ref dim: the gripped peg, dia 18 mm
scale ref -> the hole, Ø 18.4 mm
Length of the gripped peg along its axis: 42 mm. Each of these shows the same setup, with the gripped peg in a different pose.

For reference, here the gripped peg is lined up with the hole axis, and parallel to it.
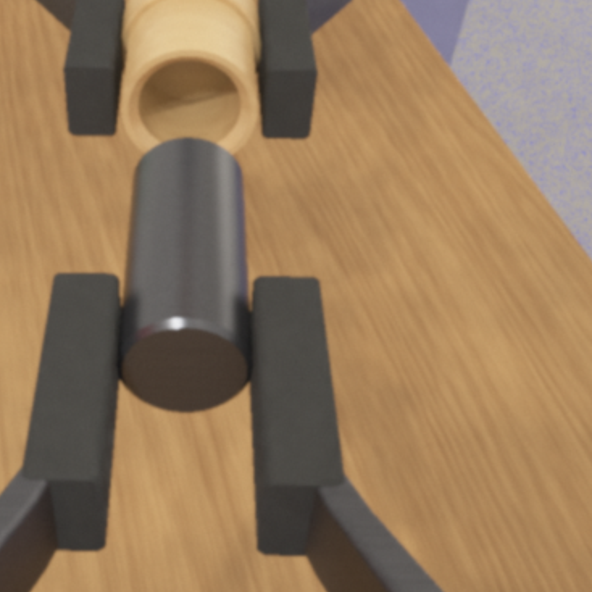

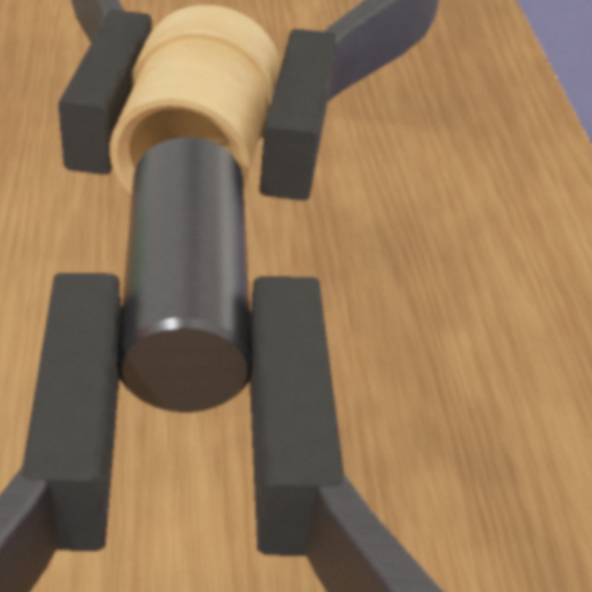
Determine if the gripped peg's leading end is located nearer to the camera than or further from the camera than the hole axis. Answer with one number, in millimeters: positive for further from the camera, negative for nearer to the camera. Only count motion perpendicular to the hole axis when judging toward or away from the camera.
-3.0

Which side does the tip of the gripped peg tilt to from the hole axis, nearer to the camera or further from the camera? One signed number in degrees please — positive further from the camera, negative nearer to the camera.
+3

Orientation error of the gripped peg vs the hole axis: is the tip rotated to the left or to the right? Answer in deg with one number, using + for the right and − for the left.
-10

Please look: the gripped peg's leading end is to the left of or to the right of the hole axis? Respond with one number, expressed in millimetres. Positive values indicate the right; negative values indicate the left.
+2.5
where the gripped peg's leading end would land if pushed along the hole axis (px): (198, 152)
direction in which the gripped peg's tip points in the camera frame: [0.03, -0.70, 0.72]
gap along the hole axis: 8.4 mm

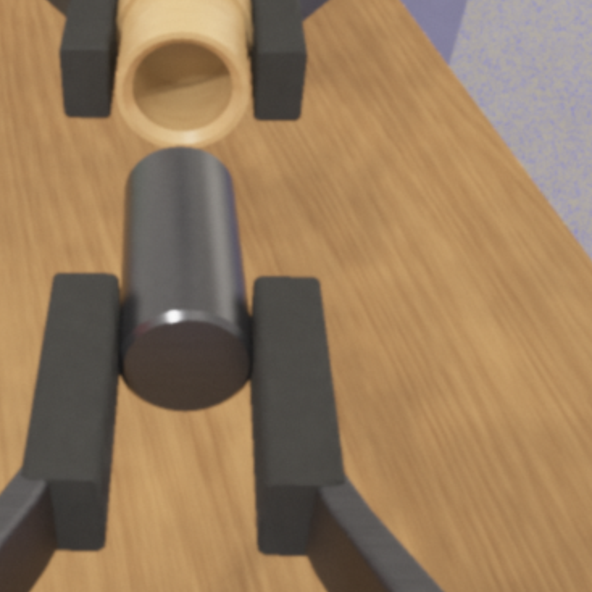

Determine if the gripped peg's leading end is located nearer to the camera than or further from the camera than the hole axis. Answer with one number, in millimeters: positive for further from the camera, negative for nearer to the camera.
+2.3

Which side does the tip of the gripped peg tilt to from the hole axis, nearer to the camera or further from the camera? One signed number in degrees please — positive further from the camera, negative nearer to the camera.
+4

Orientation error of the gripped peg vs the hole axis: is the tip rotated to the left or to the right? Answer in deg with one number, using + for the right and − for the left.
-2

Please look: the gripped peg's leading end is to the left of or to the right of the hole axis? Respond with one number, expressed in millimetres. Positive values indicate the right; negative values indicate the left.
0.0
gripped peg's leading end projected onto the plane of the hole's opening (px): (181, 104)
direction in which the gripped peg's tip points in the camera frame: [-0.01, -0.65, 0.76]
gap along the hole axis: 26.6 mm

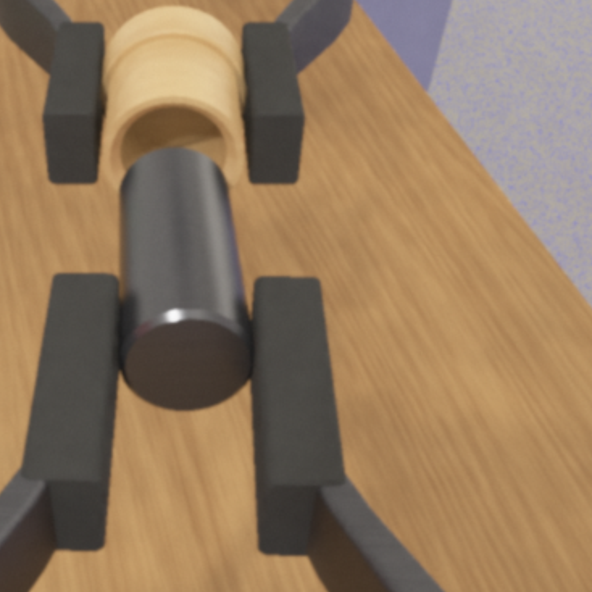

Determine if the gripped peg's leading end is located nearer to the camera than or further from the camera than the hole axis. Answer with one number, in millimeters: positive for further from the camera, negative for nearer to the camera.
+0.1

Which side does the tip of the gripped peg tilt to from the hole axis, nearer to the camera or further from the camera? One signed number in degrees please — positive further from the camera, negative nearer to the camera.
+3

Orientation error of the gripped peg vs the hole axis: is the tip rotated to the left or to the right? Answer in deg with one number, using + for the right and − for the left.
-2

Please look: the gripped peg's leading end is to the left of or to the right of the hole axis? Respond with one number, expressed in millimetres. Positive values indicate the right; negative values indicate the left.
0.0
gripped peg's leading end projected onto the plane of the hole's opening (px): (173, 159)
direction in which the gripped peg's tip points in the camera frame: [-0.04, -0.64, 0.77]
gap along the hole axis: 10.0 mm
